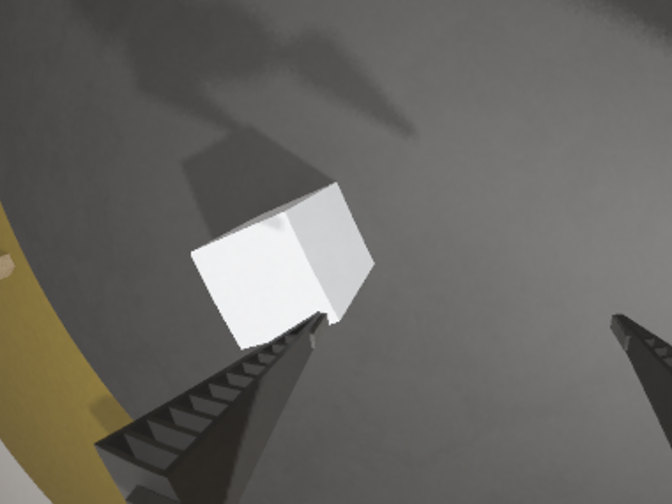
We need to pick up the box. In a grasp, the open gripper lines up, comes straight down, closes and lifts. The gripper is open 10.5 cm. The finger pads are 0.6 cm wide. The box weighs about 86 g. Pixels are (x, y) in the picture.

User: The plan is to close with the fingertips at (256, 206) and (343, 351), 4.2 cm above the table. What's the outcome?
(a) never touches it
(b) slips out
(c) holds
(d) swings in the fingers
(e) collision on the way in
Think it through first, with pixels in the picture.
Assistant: Way in: clear.
The fingers overlap it by 4.2 cm from their tips.
Width at the pads: 6.0 cm
Once gripped, the pads press on it head-on.
Weight: about 86 g
Center of mass: (290, 260), 0.3 cm horizontally from the middle of where it's gripped
The pads can hold that.
Answer: c
